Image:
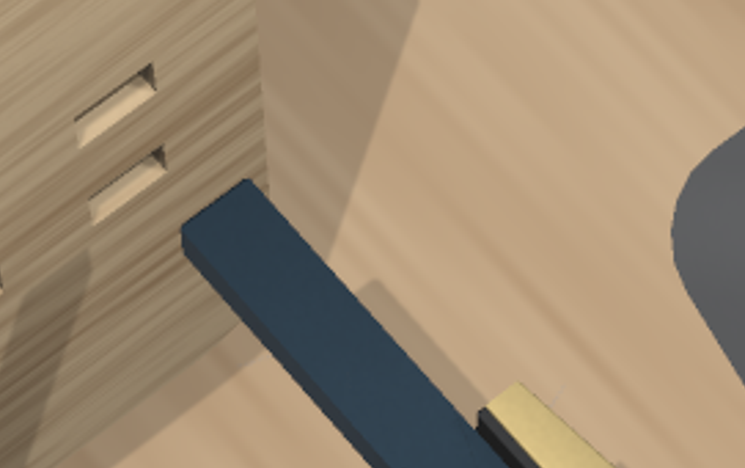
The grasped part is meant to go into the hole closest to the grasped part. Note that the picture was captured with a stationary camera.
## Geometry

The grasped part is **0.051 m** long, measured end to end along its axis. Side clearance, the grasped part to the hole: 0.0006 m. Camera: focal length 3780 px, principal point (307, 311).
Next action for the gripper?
It's lined up and straight, so slide it straight in.
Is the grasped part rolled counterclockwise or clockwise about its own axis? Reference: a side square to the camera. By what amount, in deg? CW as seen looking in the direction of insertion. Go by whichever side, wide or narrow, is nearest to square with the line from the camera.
clockwise, 15°
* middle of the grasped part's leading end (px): (212, 212)
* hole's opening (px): (115, 105)
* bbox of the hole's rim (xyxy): [73, 61, 156, 149]
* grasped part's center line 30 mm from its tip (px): (415, 441)
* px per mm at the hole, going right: 10.5
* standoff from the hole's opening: 14.6 mm
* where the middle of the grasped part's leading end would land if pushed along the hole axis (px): (117, 105)
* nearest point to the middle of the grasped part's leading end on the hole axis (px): (210, 212)
